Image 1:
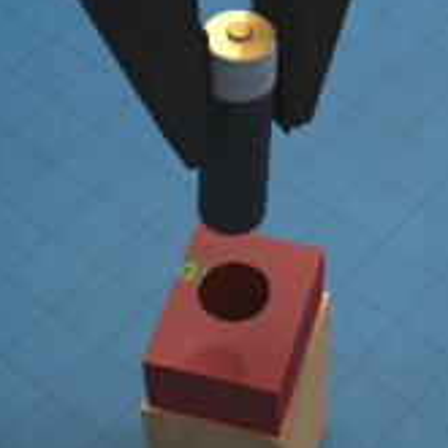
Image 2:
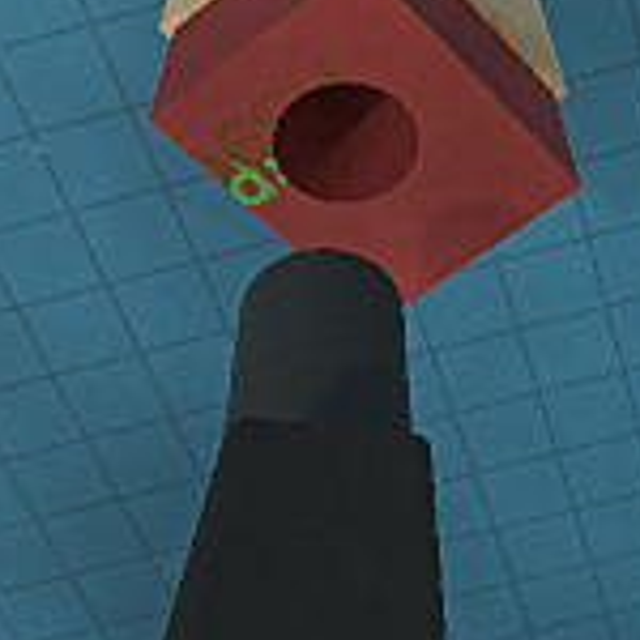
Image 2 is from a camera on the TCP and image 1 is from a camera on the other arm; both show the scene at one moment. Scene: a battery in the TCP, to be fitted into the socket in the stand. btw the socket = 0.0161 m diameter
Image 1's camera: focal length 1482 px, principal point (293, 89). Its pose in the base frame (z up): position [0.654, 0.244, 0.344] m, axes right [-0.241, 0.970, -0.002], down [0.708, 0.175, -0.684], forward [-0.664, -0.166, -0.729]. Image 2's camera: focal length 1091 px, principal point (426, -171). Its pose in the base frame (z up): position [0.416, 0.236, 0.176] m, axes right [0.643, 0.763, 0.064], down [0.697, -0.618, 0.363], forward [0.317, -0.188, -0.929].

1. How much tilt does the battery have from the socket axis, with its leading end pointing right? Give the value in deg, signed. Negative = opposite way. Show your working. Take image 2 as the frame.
Leading end at (322, 313)
10 mm back along its center line: (319, 405)
If it were straight, that would be at (319, 412)
The difference has a component of 0.0 px left
At about 12.77 px/mm, that's 0.0 / 12.77 = 0.0 mm
Its back end leans asin(0.0 / 10) = 0° that way
Answer: 0
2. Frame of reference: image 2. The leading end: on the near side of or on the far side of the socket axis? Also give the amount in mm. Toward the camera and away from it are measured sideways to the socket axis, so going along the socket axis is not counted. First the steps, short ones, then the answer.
Image 2: leading end at (322, 313), socket at (345, 144)
Image 1: leading end at (231, 210), socket at (234, 291)
Let g be the gap along the axis, d the offset away from image 2's camera, and s the offset to the right in image 2
s ≈ -2.0 mm
In image 2 it looks 14.2 mm out along the axis: 0.61 g + 0.79 d + 0.01 s = 14.2
In image 1 it looks 16.8 mm out along the axis: 0.58 g - 0.4 d - 0.71 s = 16.8
Solving: g = 25.4 mm, d = -1.6 mm
Answer: Near side, 1.6 mm
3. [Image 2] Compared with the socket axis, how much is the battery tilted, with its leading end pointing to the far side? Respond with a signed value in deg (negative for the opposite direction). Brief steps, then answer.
Leading end at (322, 313)
10 mm back along its center line: (319, 405)
If it were straight, that would be at (319, 412)
The difference has a component of 6.7 px to the near side
At about 9.4 px/mm, that's 6.7 / 9.4 = 0.7 mm
Its back end leans asin(0.7 / 10) = 4° that way, so its leading end points to the far side
Answer: 4
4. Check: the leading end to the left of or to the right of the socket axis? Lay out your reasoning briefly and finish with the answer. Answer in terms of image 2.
Leading end at (322, 313), socket at (345, 144)
Gap along the axis ≈ 25.4 mm
Pushed straight in, it lands at (327, 132)
Its miss has a component of 18.1 px left
Scale that way ≈ 9.18 px/mm
Offset = 18.1 / 9.18 = 2.0 mm
Answer: Left
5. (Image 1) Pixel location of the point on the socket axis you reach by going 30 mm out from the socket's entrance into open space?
(229, 206)
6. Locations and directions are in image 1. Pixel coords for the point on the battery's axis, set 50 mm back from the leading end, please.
(239, 34)
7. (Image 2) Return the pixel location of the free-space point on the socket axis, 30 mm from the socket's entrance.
(344, 369)
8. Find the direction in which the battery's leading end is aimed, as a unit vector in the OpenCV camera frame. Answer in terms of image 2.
[-0.07, -0.30, 0.95]
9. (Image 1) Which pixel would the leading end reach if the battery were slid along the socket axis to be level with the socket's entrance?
(235, 282)
